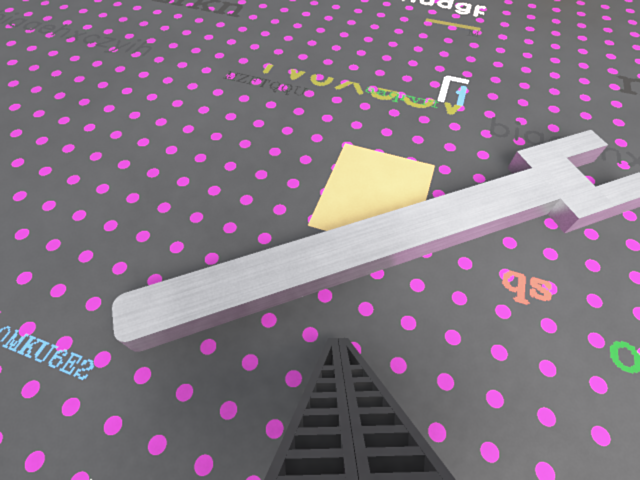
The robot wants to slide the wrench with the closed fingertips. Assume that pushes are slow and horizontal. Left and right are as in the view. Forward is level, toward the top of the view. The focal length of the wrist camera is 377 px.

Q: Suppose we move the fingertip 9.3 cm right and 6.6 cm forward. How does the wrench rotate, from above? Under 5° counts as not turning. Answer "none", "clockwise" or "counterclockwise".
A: none
